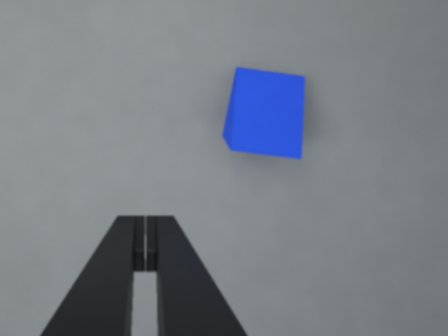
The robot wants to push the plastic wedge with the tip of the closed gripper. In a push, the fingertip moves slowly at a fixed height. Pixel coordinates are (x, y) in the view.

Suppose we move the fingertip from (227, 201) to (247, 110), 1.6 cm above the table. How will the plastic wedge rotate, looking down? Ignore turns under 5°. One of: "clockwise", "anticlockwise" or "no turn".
clockwise
